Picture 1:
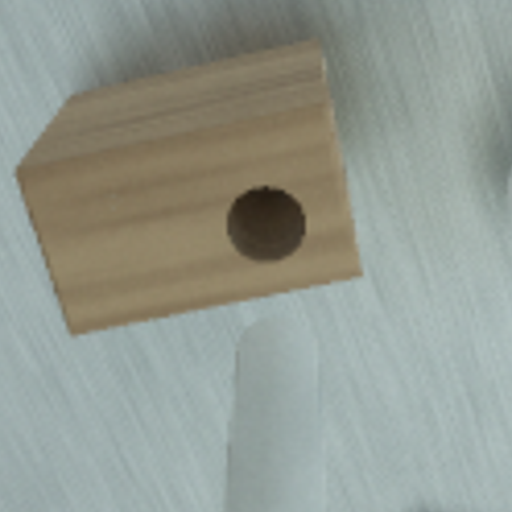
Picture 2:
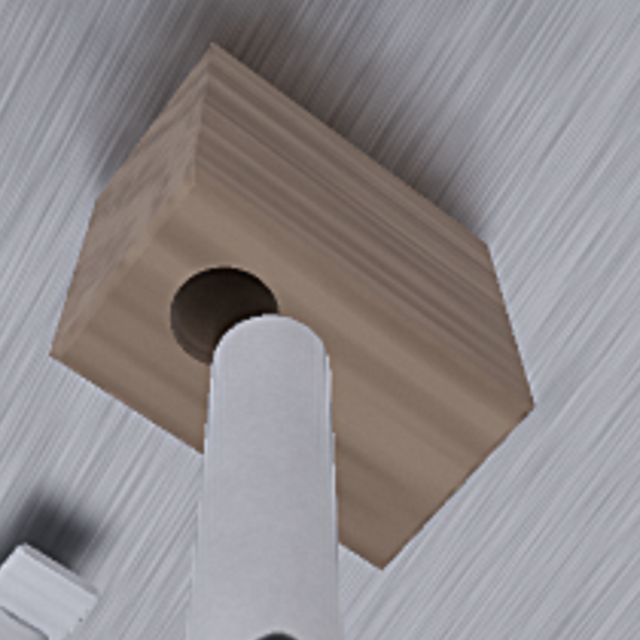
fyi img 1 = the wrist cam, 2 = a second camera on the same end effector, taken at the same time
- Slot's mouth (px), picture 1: (266, 225)
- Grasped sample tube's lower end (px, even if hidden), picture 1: (277, 350)
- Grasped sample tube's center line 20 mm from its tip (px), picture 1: (276, 424)
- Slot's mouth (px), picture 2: (224, 318)
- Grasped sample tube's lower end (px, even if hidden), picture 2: (271, 364)
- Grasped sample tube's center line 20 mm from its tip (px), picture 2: (268, 471)
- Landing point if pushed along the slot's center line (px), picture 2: (273, 258)
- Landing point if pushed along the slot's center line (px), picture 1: (278, 278)
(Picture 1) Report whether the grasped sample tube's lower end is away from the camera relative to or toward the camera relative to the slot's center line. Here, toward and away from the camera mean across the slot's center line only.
Away
